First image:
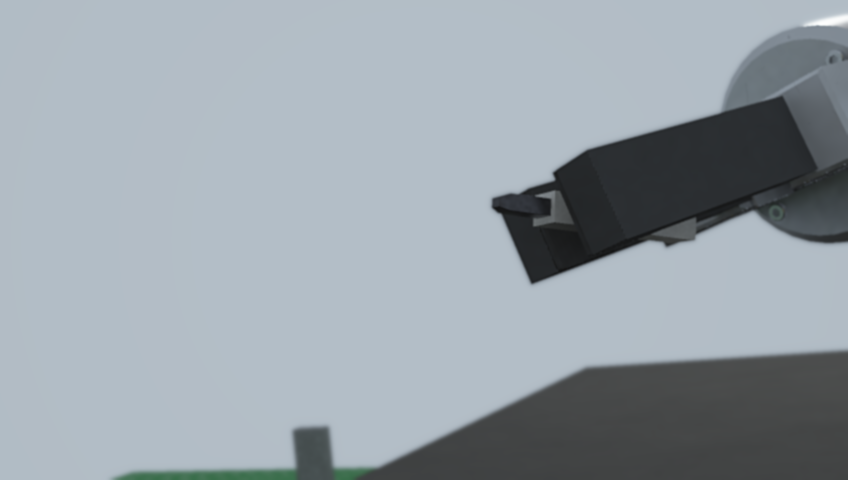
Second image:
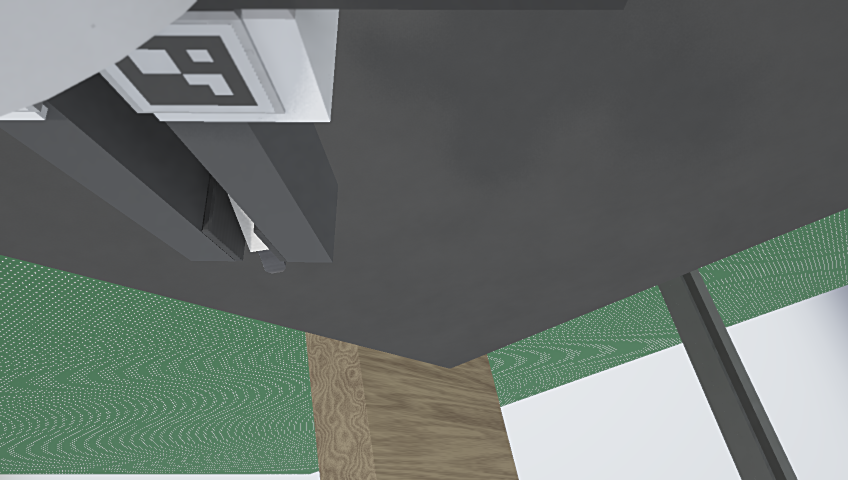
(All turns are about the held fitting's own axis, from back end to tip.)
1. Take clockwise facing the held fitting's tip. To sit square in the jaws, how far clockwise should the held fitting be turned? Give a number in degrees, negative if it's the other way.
-12
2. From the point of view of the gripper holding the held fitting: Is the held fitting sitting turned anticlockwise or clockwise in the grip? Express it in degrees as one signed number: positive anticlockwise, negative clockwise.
12
